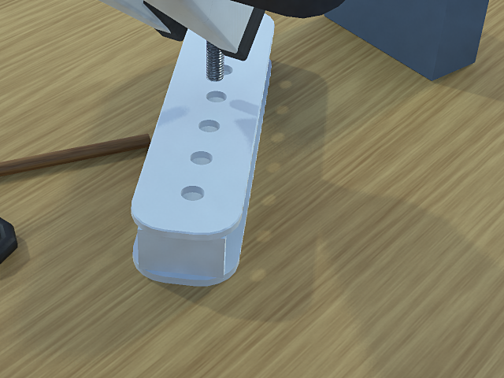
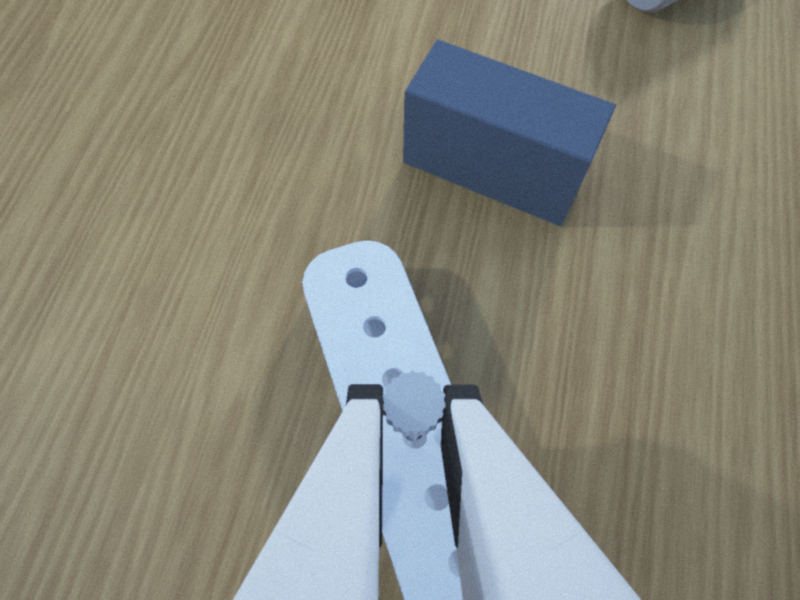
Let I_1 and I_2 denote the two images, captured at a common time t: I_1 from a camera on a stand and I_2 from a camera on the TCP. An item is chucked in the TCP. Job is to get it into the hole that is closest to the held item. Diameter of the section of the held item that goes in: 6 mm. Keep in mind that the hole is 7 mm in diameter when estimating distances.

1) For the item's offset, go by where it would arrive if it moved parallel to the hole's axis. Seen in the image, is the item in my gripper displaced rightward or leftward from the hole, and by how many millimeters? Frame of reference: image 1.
Leftward, 0.6 mm
